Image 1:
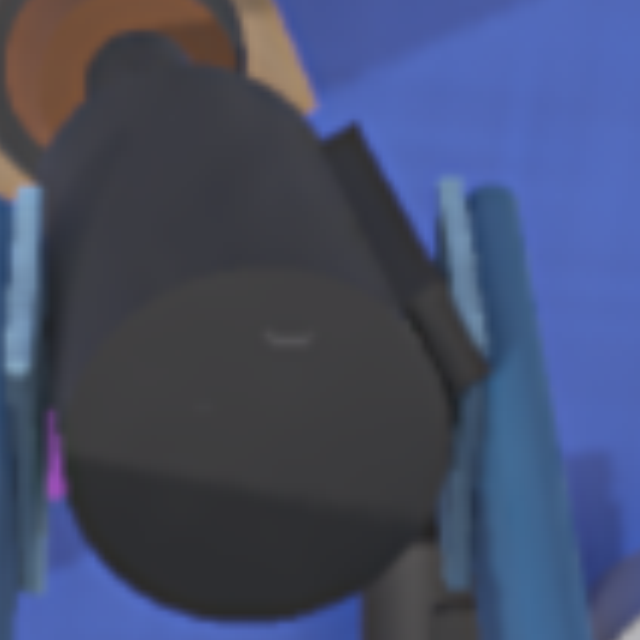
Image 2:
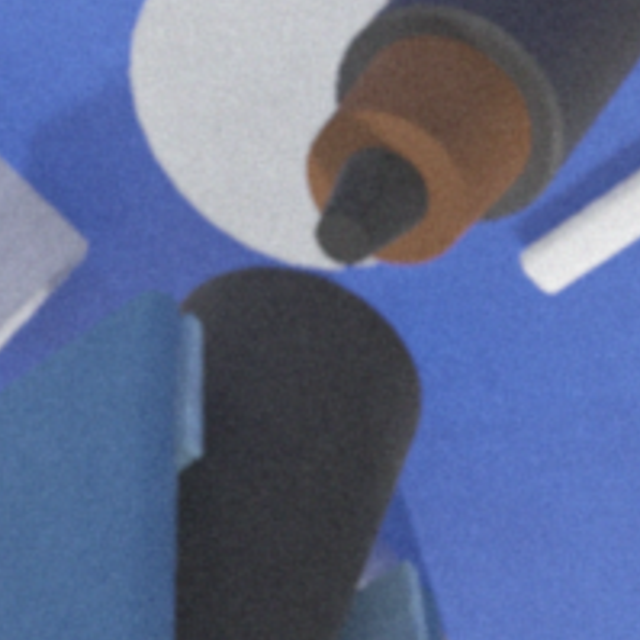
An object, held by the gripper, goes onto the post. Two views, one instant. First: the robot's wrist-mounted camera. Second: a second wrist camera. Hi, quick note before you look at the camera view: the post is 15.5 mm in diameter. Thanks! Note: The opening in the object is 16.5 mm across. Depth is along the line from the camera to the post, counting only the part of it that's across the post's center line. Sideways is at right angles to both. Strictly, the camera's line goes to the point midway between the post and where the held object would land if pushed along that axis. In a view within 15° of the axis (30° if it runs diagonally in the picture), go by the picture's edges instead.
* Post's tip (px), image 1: (160, 99)
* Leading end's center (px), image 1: (184, 211)
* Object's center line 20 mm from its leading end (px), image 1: (220, 330)
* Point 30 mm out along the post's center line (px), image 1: (257, 166)
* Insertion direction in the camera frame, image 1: [-0.16, 0.00, 0.99]
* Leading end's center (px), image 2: (291, 377)
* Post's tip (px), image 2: (341, 240)
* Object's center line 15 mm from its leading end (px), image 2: (225, 516)
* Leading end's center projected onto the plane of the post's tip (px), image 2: (398, 244)
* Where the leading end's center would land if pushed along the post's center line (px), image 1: (132, 166)
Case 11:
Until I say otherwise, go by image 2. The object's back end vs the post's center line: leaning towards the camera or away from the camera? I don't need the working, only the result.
Towards
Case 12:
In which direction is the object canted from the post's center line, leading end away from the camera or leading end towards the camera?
Away
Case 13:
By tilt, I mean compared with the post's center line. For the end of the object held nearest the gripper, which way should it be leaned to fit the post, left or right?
left
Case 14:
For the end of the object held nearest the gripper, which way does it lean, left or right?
right
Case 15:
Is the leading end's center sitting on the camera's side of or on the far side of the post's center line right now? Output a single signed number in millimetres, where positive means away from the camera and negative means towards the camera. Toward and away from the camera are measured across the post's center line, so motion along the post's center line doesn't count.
-3
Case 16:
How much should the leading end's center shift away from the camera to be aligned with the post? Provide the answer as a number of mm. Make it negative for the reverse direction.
+3
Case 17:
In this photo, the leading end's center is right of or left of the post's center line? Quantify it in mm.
4 mm right
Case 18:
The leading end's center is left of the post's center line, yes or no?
No
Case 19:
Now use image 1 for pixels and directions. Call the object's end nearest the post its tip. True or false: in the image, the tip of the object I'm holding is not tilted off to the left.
True
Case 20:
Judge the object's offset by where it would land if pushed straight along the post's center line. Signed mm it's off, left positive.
2 mm
